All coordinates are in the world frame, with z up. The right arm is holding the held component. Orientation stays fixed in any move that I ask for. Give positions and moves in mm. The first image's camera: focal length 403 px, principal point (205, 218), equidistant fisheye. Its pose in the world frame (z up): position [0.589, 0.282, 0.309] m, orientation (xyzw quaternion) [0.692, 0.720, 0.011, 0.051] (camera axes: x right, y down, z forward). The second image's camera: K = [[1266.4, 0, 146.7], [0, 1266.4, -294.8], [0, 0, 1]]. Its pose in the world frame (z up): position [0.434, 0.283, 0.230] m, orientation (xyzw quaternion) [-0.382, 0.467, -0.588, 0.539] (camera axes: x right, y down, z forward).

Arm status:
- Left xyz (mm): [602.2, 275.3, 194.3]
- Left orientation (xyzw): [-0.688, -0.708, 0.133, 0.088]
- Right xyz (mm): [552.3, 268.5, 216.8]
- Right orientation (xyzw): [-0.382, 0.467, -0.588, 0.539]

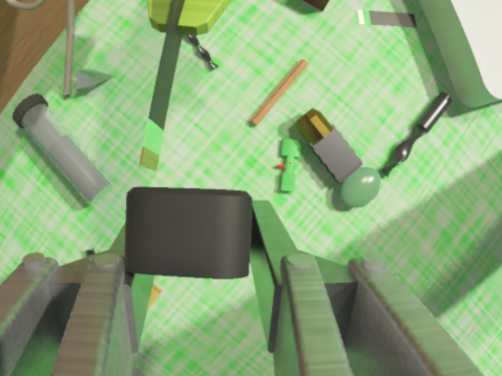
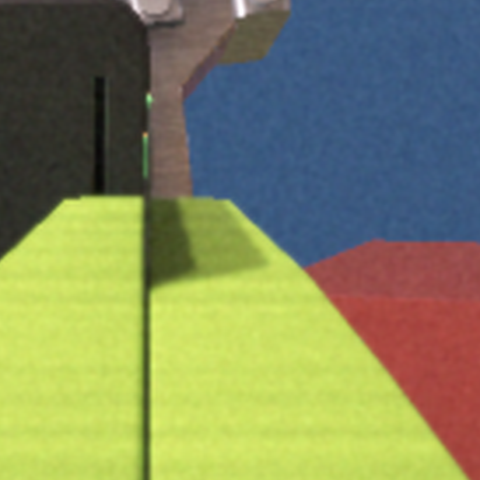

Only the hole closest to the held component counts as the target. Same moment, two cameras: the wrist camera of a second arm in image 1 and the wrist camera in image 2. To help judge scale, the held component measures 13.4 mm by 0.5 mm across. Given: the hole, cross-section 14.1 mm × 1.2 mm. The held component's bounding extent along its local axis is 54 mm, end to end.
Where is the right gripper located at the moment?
[552.3, 268.5, 216.8]
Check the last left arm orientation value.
[-0.688, -0.708, 0.133, 0.088]
